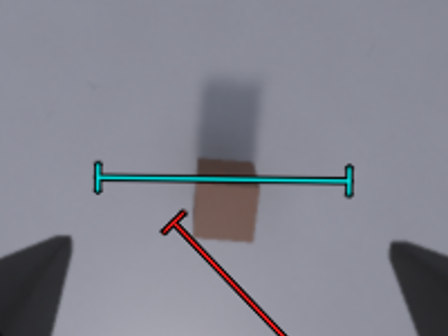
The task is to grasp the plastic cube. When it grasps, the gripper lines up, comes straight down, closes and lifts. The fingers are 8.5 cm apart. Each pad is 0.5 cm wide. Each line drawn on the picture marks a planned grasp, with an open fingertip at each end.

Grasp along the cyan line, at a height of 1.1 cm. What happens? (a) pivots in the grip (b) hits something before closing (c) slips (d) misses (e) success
e
